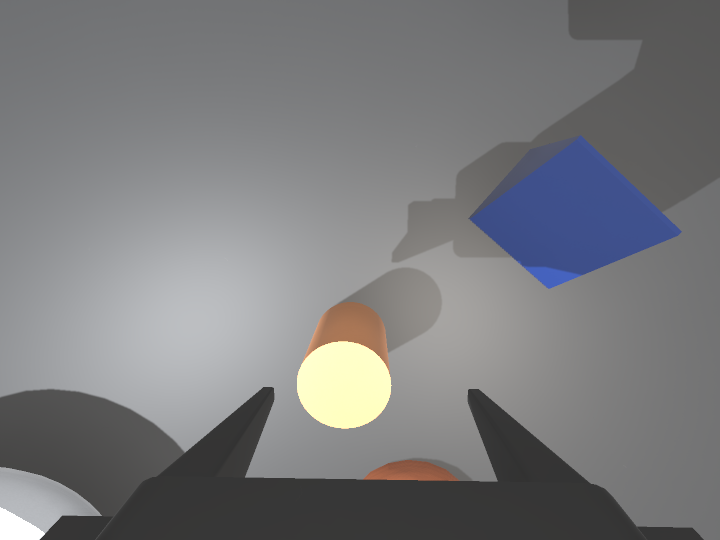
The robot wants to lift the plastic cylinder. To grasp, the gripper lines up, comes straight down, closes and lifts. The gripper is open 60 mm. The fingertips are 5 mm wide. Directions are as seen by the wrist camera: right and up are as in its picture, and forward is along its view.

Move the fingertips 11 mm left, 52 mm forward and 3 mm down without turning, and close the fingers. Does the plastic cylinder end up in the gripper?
Yes.

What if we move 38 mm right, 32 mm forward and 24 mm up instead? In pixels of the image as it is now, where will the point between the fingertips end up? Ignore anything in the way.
[465, 307]

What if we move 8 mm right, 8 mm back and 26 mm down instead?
[399, 494]

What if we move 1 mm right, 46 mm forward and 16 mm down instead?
[370, 395]

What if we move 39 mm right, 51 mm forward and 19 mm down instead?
[454, 399]

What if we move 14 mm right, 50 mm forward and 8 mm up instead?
[398, 338]

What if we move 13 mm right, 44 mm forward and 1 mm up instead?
[397, 358]

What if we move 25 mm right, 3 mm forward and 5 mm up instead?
[448, 374]

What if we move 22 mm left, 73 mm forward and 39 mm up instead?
[323, 269]
